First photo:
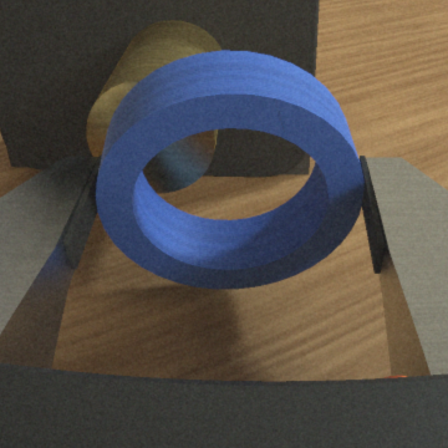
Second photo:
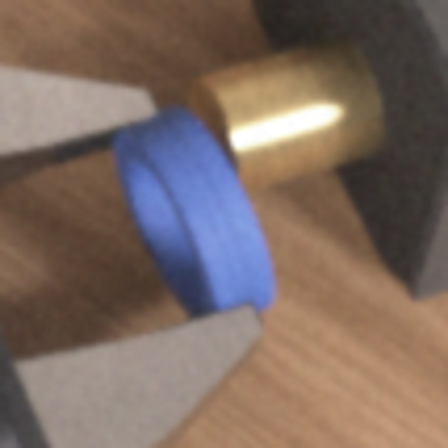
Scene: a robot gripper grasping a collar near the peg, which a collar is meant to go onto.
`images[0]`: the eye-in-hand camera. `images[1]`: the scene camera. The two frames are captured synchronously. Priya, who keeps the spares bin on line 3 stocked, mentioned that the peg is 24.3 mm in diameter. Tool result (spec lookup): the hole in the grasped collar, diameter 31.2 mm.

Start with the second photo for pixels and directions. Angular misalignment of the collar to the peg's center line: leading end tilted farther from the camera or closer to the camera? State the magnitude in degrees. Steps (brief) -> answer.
If it were straight, the collar would be seen about 72° from end-on
It's seen about 76° from end-on
Its back end leans 76 - 72 = 4° farther from the camera, so its leading end points closer to the camera
Answer: closer, 4°
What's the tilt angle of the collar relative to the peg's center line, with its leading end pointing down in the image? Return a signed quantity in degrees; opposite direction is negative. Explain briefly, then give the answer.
Leading end at (220, 206)
10 mm back along its center line: (175, 227)
If it were straight, that would be at (173, 220)
The difference has a component of 7.4 px down in the image
At about 5.23 px/mm, that's 7.4 / 5.23 = 1.4 mm
Its back end leans asin(1.4 / 10) = 8° that way, so its leading end points up in the image
Answer: -8
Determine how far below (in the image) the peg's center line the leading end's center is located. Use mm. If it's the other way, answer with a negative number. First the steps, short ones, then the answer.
Leading end at (220, 206), peg at (213, 137)
Gap along the axis ≈ 4.7 mm
Pushed straight on, it lands at (243, 199)
Its miss has a component of 68.3 px down in the image
Scale that way ≈ 5.16 px/mm
Offset = 68.3 / 5.16 = 13.2 mm
Answer: +13.2
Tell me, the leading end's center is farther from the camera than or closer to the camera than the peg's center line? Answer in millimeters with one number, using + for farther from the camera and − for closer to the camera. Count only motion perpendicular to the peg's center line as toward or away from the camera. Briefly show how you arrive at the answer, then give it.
The second photo: leading end at (220, 206), peg at (213, 137)
The first photo: leading end at (228, 157), peg at (149, 140)
Let g be the gap along the axis, d the offset away from the second photo's camera, and s the offset downward in the second photo
s ≈ 13.2 mm
In the second photo it looks 2.4 mm out along the axis: 0.95 g + 0.3 d = 2.4
In the first photo it looks -1.7 mm out along the axis: 0.55 g + 0.83 d + 0.1 s = -1.7
Solving: g = 4.6 mm, d = -6.7 mm
Answer: -6.7
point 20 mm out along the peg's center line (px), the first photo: (126, 206)
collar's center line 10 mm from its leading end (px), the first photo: (230, 197)
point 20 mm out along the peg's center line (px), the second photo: (120, 164)
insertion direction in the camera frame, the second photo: [0.94, -0.23, 0.26]
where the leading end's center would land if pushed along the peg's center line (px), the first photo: (230, 143)
